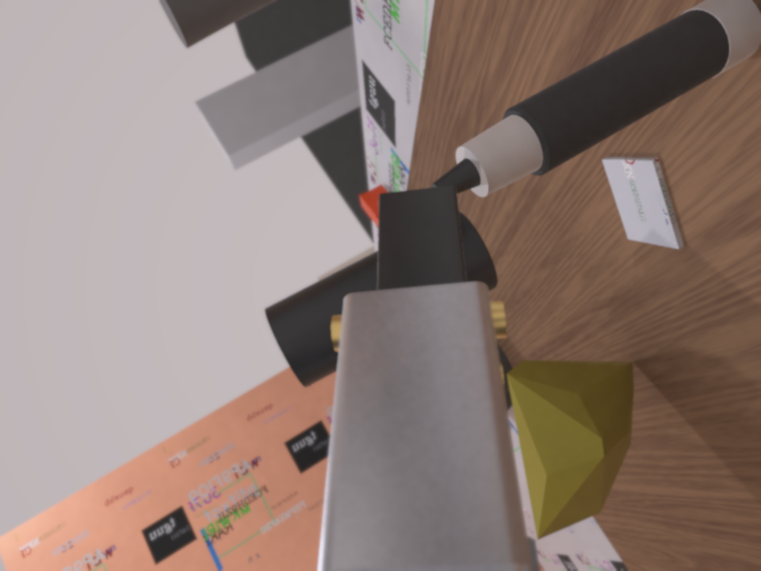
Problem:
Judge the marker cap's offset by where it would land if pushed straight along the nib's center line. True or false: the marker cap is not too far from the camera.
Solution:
True
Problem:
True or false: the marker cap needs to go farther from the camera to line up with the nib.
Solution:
True
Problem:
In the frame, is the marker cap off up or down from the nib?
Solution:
down
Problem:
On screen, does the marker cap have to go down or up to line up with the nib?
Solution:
Up
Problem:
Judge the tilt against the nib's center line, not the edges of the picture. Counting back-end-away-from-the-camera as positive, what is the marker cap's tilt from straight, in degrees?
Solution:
6.5 degrees
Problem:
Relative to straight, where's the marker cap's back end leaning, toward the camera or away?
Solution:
It's leaning away from the camera.
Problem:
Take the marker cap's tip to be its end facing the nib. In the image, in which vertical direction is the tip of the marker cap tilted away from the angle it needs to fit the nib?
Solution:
Down
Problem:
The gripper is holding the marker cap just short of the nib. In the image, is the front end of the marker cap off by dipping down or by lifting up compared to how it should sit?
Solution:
down
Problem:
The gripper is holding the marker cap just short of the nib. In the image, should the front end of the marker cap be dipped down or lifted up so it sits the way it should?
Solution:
up
